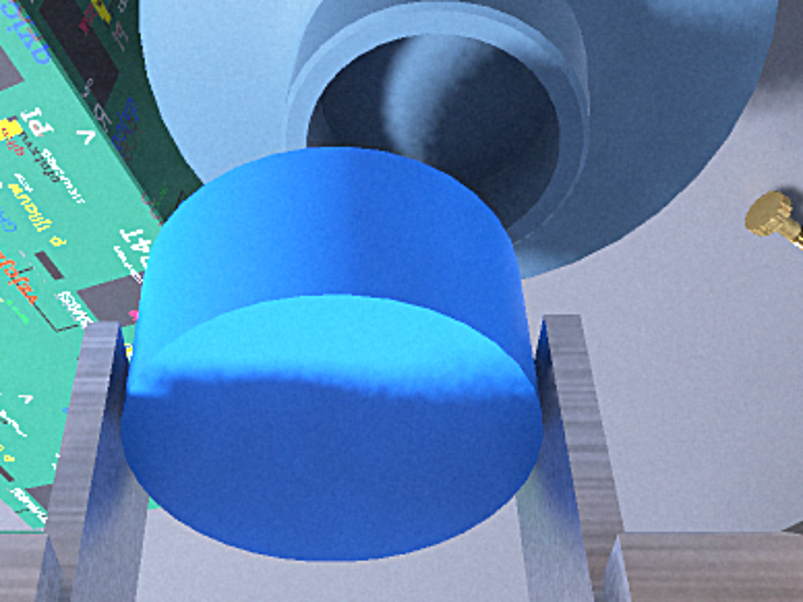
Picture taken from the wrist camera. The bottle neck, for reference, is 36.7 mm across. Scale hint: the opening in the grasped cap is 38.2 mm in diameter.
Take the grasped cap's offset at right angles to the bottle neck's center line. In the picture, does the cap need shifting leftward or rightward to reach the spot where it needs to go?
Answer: It needs shifting rightward.
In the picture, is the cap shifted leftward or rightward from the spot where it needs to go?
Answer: It's shifted leftward.
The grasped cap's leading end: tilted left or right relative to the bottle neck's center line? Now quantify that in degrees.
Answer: Left, 7°
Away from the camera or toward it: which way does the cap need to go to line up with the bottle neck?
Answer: toward
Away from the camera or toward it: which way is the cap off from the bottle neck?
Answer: away
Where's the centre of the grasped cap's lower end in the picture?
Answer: [329, 304]
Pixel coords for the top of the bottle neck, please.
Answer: [430, 152]
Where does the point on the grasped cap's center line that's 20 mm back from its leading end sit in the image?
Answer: [328, 443]
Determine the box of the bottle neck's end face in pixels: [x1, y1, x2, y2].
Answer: [285, 11, 583, 264]
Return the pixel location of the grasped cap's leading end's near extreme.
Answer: [343, 145]
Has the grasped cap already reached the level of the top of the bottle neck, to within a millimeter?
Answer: No
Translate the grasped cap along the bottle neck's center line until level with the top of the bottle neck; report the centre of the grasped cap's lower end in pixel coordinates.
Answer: [350, 176]
